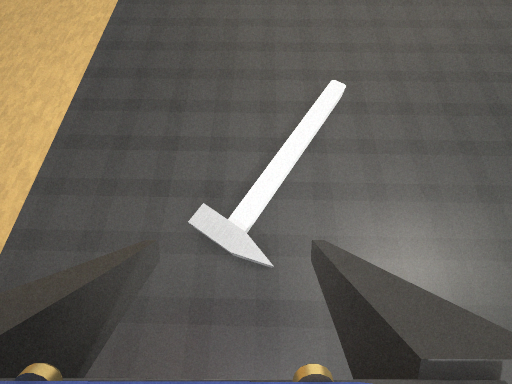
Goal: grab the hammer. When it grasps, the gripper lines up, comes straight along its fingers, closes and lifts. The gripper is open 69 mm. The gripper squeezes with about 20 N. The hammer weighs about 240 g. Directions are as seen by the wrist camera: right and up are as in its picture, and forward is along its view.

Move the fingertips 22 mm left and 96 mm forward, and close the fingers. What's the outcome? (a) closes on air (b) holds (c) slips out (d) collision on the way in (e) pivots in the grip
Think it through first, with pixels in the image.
Open fingertips: (182, 221) and (259, 221)
Their height above the table: 11 mm
Way in: clear.
The fingers overlap it by 15 mm from their tips.
Width at the pads: 56 mm
Once gripped, the pads press on it about 15° from head-on.
Weight: about 240 g
Center of mass: (238, 220)
The pads can hold that.
Answer: b

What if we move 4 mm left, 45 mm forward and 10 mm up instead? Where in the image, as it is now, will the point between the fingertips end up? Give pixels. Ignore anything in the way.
(235, 216)

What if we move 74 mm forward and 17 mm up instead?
(243, 203)

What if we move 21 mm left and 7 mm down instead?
(189, 265)

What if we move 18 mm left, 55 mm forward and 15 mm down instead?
(217, 250)
